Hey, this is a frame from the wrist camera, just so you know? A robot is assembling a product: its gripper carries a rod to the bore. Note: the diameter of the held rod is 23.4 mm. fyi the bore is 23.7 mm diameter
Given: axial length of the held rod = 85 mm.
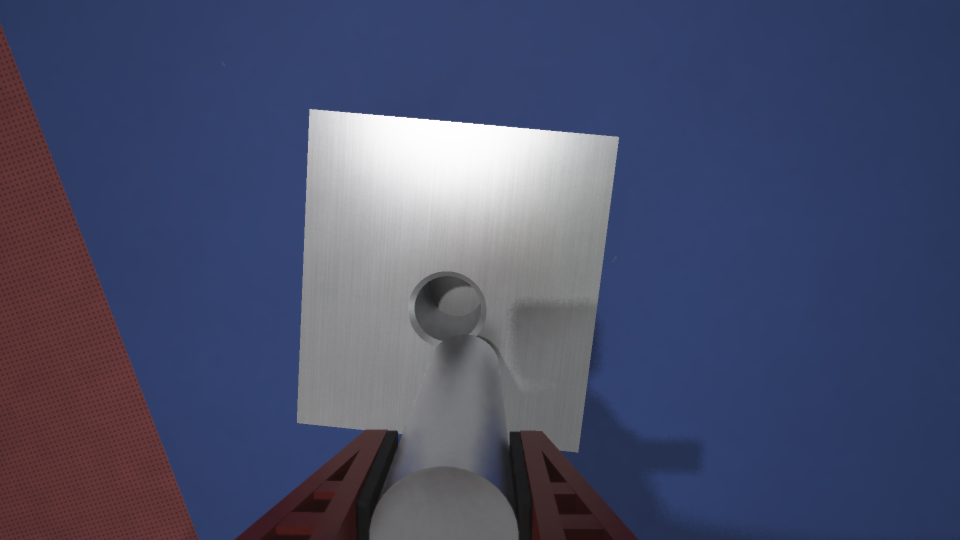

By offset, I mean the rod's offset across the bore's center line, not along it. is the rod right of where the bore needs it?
yes
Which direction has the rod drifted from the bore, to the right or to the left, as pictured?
It has drifted to the right.
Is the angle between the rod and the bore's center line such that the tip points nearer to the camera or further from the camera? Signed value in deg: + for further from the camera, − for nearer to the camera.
2
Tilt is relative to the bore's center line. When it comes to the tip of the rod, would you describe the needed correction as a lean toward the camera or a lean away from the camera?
Toward
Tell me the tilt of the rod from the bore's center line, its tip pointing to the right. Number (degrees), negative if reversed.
-1
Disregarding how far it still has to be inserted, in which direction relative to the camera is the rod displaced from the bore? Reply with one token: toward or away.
away
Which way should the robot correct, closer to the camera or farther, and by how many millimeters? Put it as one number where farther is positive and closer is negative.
-13.9 mm
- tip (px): (464, 369)
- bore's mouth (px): (447, 310)
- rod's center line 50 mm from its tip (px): (455, 437)
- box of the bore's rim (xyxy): [413, 277, 480, 342]
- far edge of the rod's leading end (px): (453, 402)
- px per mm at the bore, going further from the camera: 2.8
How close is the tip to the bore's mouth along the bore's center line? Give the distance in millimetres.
Unclear from nearly end-on: roughly 1 to 20 mm. A look from the side would help.
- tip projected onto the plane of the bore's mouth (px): (466, 356)
